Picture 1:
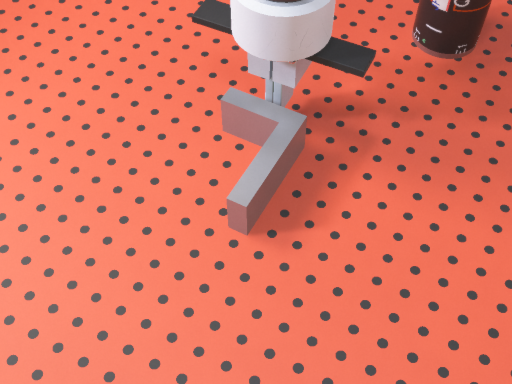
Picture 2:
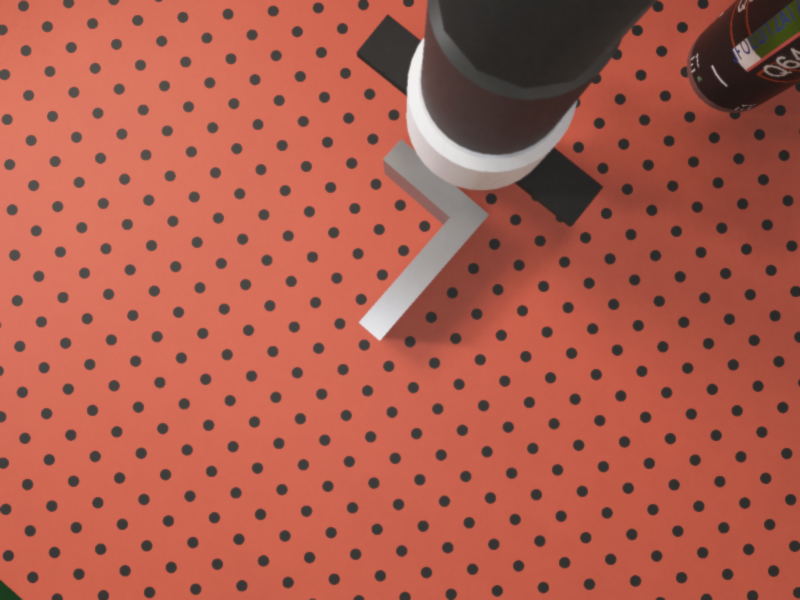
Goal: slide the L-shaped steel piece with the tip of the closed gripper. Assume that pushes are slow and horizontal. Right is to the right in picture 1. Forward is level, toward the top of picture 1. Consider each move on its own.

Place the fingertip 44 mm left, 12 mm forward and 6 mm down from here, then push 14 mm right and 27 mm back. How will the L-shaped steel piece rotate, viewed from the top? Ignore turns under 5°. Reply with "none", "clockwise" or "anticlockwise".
none

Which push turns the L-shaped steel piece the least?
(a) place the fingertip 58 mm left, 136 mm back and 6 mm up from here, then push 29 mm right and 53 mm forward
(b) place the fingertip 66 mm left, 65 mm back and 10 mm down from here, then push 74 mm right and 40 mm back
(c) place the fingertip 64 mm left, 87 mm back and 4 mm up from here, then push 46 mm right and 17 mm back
(a)

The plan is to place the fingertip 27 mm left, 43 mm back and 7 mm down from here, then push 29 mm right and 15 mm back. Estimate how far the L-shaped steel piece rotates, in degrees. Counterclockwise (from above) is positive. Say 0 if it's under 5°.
0

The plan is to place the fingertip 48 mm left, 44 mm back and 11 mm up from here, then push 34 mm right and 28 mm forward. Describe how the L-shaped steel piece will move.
It slides, and turns clockwise by about 25° (seen from above).

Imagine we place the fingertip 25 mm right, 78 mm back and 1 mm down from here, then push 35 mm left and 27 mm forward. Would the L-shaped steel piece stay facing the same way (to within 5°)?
Yes.

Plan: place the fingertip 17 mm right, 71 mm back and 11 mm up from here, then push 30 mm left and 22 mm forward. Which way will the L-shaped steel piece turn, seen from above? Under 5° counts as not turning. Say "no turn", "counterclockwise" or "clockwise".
no turn

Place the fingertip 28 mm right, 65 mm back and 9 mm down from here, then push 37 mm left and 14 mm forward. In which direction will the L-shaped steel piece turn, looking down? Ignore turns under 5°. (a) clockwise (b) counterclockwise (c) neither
c

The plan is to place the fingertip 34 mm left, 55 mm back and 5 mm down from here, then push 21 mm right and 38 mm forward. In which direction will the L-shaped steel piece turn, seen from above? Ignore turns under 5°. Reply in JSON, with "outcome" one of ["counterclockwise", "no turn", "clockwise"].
{"outcome": "clockwise"}

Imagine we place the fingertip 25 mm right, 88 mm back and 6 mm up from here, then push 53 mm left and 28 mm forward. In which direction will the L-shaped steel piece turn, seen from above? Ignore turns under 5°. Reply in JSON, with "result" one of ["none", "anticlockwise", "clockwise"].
{"result": "clockwise"}

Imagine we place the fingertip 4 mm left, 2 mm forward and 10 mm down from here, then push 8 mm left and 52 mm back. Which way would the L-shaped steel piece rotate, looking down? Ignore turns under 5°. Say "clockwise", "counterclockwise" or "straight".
straight
